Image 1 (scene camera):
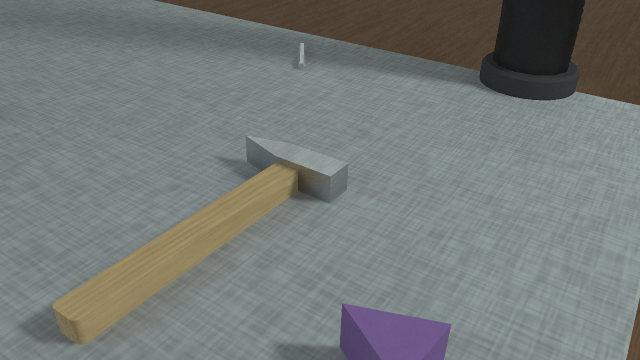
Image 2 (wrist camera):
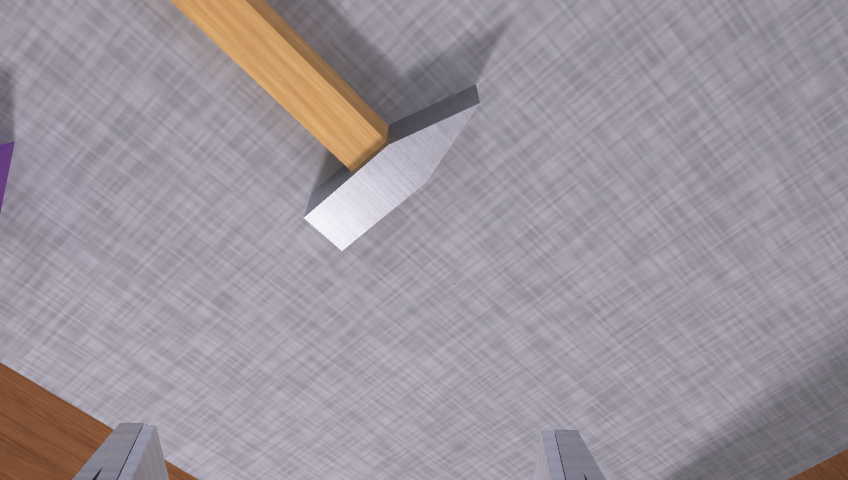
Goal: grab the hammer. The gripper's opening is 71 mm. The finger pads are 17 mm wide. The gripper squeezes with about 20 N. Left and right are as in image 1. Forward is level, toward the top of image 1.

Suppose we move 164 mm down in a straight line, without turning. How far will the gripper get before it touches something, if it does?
About 155 mm
